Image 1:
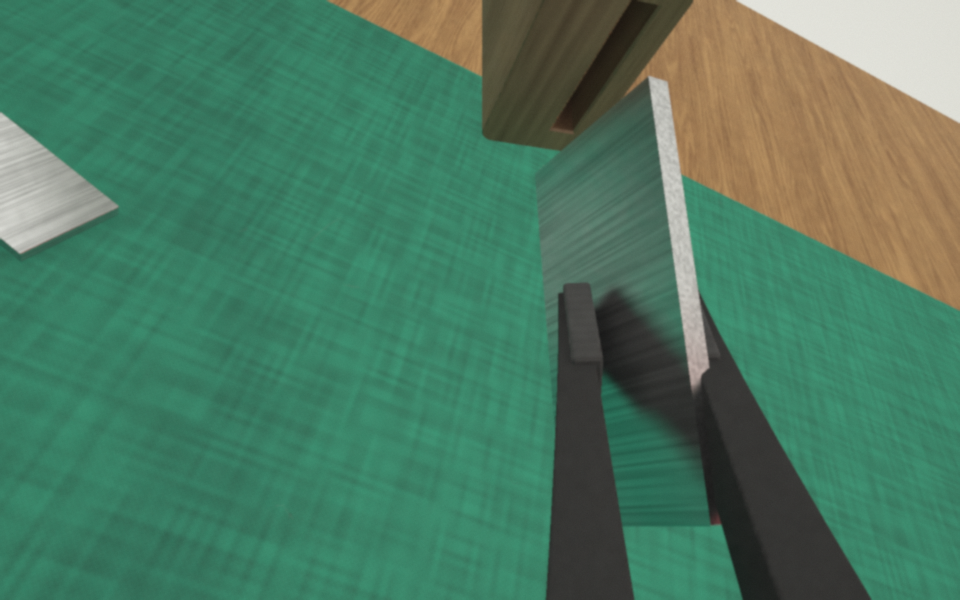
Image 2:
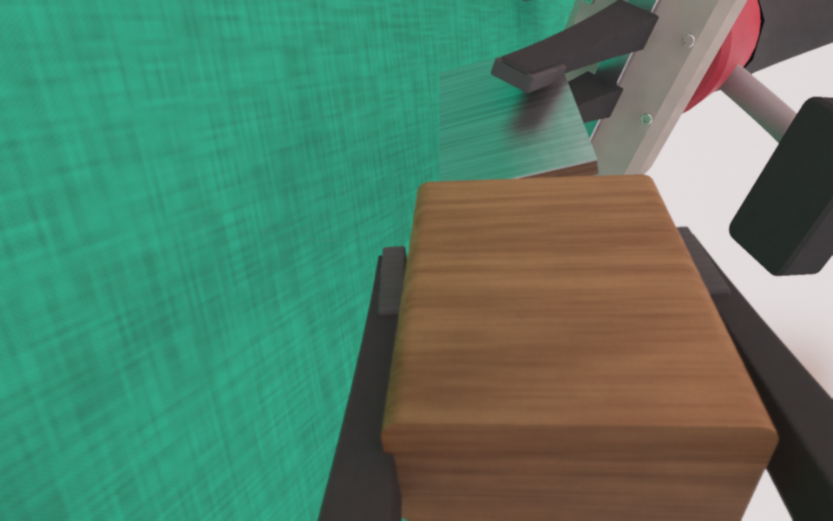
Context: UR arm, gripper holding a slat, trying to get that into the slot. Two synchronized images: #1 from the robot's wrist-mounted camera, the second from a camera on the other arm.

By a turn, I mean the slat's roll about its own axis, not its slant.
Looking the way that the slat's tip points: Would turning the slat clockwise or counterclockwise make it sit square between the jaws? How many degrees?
31° counterclockwise
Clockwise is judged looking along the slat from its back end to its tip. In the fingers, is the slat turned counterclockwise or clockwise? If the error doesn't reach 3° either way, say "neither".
Clockwise
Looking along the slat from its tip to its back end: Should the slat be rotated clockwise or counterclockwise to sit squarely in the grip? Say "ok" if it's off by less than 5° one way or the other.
Clockwise
